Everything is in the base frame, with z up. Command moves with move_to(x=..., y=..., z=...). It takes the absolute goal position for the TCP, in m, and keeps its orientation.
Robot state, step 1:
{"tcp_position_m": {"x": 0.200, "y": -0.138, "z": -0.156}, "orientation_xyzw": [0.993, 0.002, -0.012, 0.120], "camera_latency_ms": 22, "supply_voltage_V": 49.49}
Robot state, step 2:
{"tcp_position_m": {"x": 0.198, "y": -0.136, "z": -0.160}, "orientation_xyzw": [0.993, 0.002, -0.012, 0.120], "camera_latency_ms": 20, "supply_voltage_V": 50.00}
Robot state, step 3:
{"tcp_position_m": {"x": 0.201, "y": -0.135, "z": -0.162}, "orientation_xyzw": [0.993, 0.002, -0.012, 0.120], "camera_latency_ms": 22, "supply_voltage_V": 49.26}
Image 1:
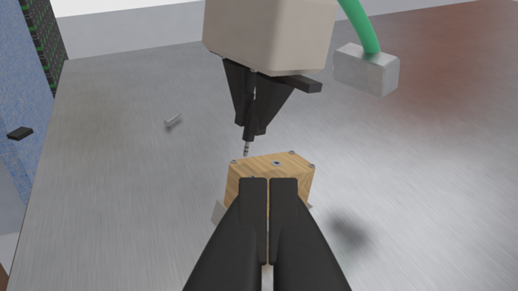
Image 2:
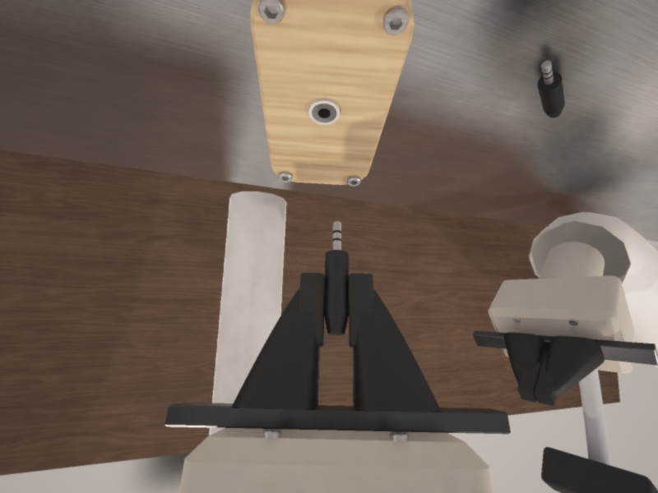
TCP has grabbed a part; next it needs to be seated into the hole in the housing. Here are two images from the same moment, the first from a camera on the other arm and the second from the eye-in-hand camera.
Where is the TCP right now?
{"x": 0.201, "y": -0.135, "z": -0.162}
